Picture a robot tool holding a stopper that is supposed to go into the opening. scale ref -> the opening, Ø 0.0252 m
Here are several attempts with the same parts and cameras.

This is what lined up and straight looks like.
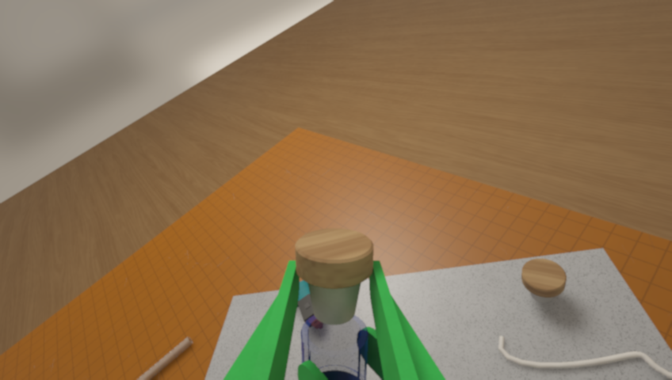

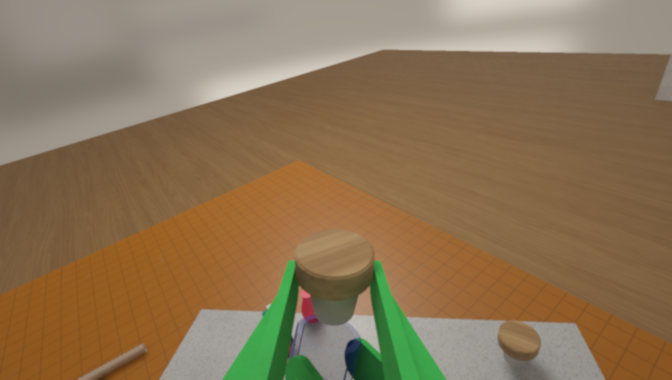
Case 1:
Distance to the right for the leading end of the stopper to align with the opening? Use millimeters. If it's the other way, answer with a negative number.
0.1
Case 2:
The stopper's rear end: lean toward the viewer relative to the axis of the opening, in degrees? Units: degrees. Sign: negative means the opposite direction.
21.4
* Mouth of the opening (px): (329, 332)
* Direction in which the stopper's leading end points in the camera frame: [-0.01, 0.89, 0.45]
